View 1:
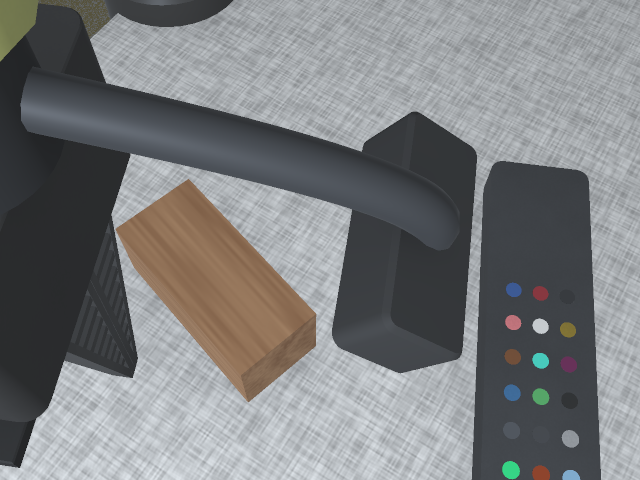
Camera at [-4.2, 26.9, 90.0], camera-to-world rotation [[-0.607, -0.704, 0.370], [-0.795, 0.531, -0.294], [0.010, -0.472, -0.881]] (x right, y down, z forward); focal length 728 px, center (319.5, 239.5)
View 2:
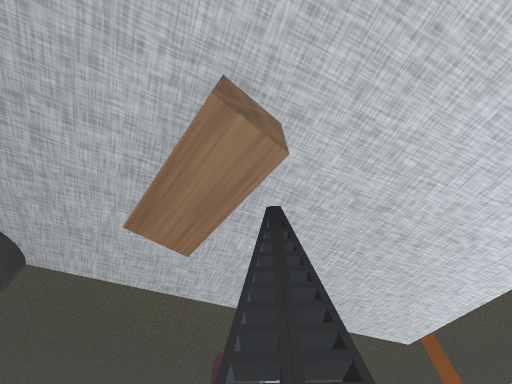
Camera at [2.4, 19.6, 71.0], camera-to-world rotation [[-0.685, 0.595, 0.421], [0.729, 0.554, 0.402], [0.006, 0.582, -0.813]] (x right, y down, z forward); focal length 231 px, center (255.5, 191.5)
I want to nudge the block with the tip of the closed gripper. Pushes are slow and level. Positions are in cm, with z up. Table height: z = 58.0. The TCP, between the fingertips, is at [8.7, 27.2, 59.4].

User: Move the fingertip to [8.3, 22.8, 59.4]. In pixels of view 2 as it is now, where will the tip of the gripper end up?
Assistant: [224, 166]

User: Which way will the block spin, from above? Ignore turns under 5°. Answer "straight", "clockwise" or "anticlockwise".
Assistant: anticlockwise
